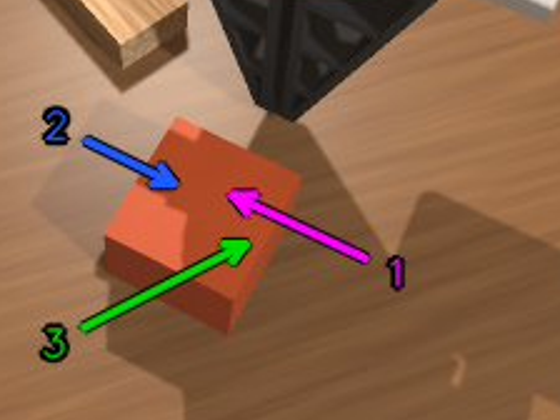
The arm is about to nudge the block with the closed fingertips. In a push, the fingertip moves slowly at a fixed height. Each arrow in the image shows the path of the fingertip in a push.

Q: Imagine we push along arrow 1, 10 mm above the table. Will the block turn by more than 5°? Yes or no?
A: Yes
